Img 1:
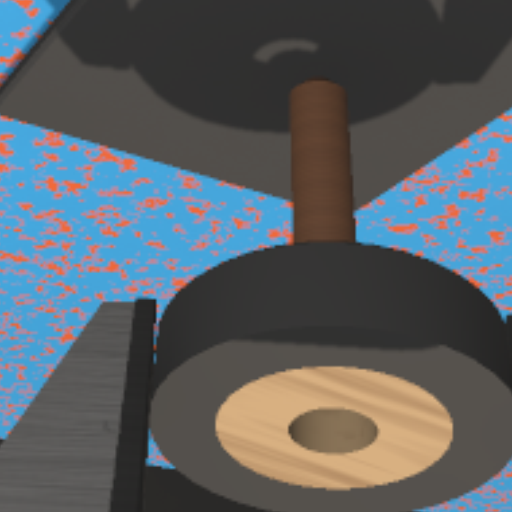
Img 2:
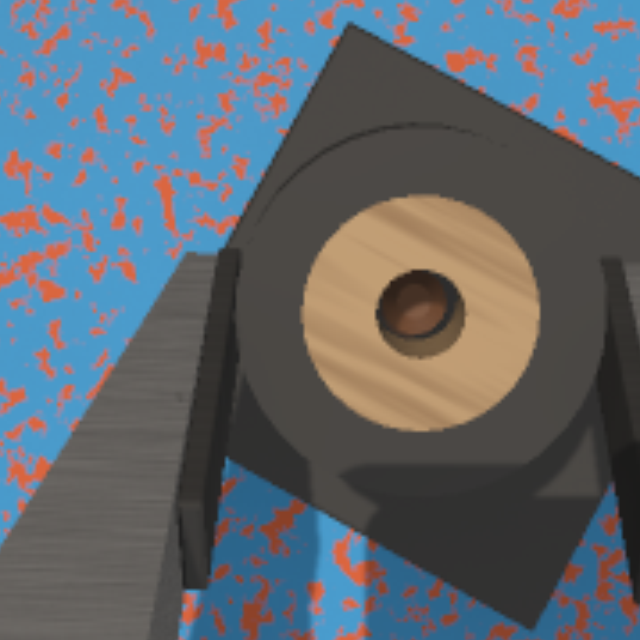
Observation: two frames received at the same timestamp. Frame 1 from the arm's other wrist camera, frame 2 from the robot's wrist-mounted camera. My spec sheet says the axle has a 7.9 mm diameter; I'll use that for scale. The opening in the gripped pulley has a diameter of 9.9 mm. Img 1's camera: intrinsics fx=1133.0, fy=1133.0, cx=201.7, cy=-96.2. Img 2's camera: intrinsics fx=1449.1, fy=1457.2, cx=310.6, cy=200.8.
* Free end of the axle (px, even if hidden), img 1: (326, 289)
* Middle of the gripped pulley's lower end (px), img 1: (330, 343)
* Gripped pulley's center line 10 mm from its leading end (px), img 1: (332, 426)
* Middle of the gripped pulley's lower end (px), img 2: (414, 298)
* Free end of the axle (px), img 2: (414, 301)
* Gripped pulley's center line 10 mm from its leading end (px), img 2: (420, 313)
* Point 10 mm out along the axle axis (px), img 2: (417, 298)
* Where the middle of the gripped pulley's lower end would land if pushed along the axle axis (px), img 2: (413, 300)
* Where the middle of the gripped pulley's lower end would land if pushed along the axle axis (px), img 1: (327, 289)

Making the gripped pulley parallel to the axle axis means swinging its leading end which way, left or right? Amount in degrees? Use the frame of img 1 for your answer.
1 deg left

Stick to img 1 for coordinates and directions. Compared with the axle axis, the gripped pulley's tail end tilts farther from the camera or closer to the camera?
Closer

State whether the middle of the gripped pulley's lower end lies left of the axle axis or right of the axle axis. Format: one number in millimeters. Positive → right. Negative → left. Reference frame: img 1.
+0.2

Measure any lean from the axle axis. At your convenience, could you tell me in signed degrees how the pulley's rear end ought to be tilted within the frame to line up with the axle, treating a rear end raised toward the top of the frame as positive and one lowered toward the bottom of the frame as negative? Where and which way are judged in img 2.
+11°

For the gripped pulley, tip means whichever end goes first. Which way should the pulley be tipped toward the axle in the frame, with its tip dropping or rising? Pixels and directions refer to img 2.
dropping
